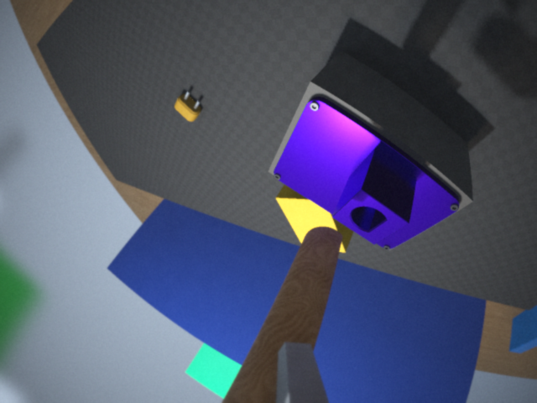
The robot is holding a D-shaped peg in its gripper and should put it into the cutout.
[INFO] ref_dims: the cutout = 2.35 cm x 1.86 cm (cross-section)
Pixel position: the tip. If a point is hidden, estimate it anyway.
[324, 243]
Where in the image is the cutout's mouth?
[368, 220]
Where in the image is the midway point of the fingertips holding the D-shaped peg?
[279, 365]
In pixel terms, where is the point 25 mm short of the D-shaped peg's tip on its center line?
[315, 273]
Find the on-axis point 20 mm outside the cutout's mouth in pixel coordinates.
[359, 246]
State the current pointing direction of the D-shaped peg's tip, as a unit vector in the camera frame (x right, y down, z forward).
[0.35, -0.41, 0.84]
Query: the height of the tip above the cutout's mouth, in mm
32.0
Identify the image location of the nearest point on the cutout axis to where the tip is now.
[353, 263]
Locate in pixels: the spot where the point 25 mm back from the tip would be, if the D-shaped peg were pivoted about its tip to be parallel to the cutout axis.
[305, 284]
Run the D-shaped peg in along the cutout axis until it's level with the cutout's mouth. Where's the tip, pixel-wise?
[343, 201]
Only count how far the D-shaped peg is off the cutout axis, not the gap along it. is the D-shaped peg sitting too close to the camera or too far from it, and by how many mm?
too close to the camera, 8.6 mm
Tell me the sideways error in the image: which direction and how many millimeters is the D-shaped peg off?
Left, 18.7 mm
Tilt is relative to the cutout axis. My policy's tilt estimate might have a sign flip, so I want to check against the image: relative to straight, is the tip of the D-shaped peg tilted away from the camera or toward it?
The tip is tilted away from the camera.
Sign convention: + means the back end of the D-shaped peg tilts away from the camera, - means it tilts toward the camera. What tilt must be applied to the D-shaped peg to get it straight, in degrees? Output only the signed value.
+25
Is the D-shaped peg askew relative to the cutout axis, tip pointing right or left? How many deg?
6° left
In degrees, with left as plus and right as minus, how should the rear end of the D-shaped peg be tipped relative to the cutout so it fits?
+6°
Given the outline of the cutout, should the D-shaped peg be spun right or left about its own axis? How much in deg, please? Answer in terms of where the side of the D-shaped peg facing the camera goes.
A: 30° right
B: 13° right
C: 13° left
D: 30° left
B
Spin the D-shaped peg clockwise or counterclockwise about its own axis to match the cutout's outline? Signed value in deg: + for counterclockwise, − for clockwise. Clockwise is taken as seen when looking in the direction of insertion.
-13
